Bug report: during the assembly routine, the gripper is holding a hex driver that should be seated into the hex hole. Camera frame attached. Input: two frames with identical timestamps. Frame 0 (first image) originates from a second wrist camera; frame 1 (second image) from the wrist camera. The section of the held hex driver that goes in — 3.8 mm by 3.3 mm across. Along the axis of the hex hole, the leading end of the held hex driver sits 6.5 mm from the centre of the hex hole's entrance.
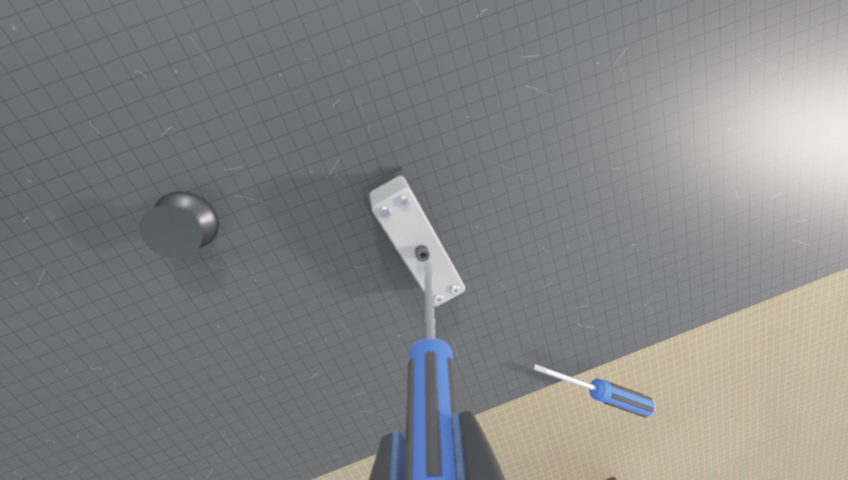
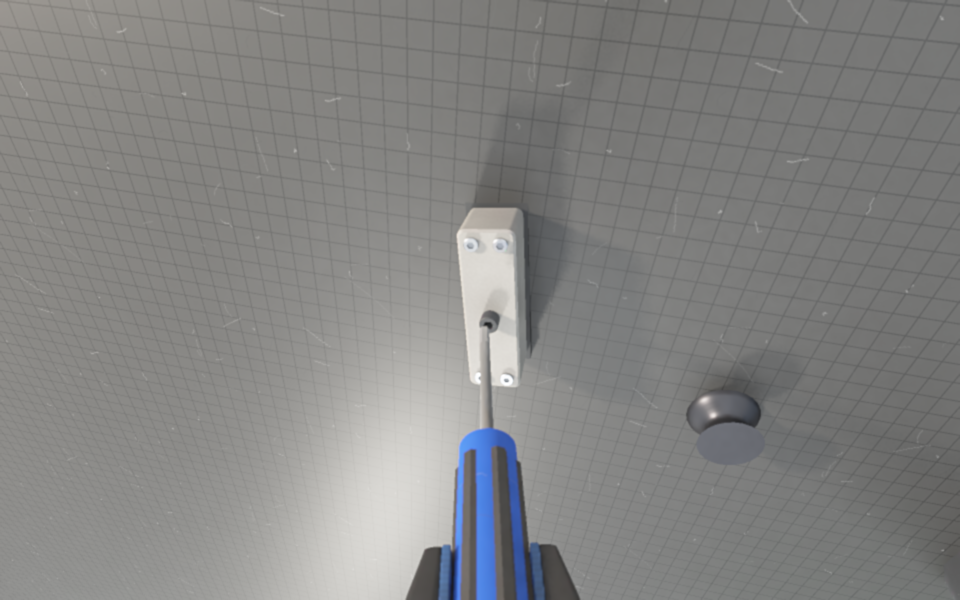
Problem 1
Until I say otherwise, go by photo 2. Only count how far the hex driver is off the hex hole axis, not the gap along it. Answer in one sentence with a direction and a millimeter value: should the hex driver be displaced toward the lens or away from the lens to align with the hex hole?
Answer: It should be displaced 2.2 mm away from the lens.
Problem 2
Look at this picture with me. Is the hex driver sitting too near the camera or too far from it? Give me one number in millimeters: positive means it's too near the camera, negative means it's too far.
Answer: +2.2 mm
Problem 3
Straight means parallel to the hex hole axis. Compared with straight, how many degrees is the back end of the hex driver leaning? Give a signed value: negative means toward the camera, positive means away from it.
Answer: -4°
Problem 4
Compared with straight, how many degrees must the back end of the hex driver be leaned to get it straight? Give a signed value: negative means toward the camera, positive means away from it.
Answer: +4°
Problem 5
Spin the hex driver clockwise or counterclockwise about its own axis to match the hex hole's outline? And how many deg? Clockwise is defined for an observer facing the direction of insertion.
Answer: Can't tell exactly from this view: somewhere between 19° clockwise and 10° counterclockwise. A closer look or another angle would help.
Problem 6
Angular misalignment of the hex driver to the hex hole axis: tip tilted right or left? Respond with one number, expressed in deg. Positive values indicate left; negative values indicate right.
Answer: 11
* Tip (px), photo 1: x=428, y=264
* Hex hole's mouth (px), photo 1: x=423, y=255
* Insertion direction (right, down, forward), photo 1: [-0.19, -0.42, 0.89]
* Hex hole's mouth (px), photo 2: x=488, y=325
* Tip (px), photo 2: x=484, y=329
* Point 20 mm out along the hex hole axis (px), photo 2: x=478, y=356
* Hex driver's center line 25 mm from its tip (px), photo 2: x=485, y=370
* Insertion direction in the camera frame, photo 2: [0.19, -0.50, 0.84]
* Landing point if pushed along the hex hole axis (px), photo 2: x=487, y=320
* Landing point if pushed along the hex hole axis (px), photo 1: x=425, y=259
